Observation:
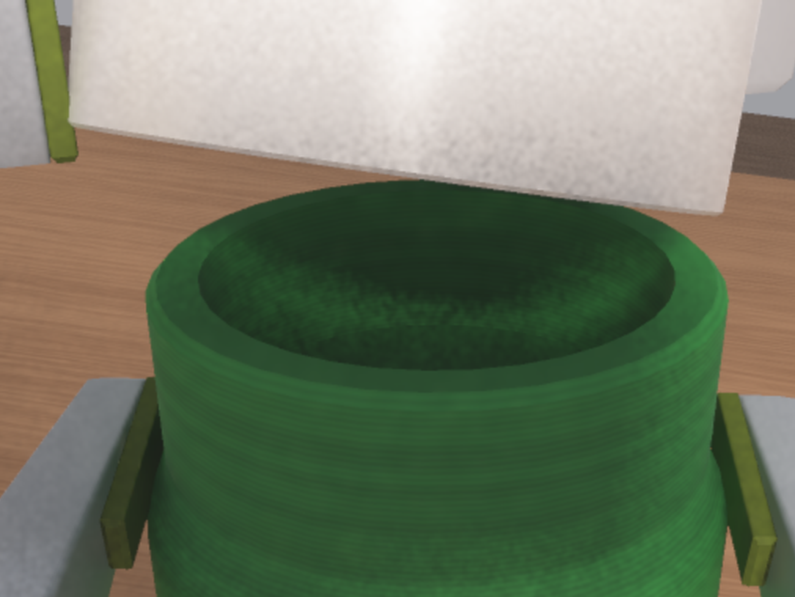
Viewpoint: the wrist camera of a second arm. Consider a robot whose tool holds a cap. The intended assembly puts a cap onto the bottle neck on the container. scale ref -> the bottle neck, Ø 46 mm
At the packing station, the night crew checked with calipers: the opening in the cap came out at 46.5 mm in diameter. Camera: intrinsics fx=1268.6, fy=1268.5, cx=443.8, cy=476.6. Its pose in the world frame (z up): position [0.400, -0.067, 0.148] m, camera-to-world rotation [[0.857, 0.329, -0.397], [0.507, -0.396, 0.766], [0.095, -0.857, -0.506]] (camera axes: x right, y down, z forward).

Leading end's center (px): (399, 170)
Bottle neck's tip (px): (436, 265)
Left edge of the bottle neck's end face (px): (160, 267)
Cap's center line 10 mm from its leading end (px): (416, 33)
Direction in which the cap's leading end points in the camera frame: [-0.13, 0.96, 0.24]
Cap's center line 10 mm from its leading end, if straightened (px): (397, 34)
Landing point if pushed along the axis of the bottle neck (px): (401, 267)
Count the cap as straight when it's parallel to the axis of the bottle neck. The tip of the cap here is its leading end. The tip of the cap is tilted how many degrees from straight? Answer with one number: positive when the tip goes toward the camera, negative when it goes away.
+17°
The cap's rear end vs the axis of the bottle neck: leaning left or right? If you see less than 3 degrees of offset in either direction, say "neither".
Right
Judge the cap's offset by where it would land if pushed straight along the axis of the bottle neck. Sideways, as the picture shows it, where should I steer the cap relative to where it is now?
Further right
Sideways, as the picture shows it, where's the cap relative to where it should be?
Too far left
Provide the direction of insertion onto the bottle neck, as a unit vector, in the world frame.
[0.08, 0.06, -1.00]
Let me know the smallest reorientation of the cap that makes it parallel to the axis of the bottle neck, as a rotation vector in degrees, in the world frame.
[18, 2, 2]
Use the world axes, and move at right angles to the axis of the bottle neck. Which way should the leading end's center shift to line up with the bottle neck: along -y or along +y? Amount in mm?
+y, 1.7 mm
